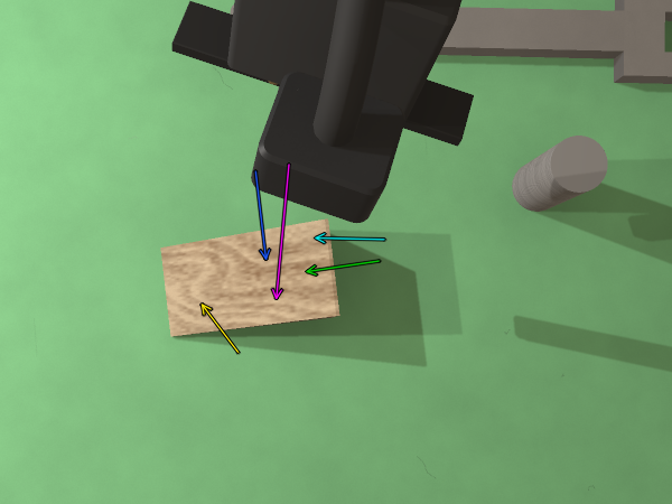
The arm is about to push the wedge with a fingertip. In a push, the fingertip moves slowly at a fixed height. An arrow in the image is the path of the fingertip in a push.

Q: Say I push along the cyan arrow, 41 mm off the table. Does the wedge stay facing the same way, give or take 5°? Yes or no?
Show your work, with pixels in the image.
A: The push goes from (384, 239) to (315, 238).
In the image, it goes mostly left.
The center of mass is at (270, 278).
The push's line passes above the center of mass.
Pushing left, above the center of mass, turns it counterclockwise.
Answer: No
